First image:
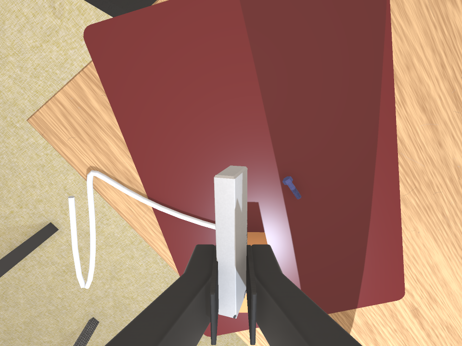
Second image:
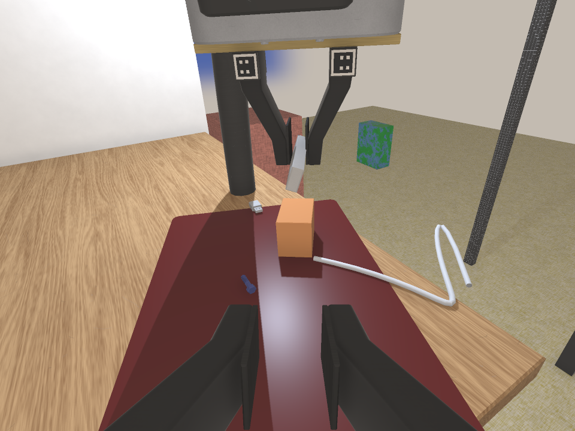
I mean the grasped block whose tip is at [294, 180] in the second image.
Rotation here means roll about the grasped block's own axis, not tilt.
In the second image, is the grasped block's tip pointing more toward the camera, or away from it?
Toward
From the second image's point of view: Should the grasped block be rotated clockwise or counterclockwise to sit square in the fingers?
Counterclockwise
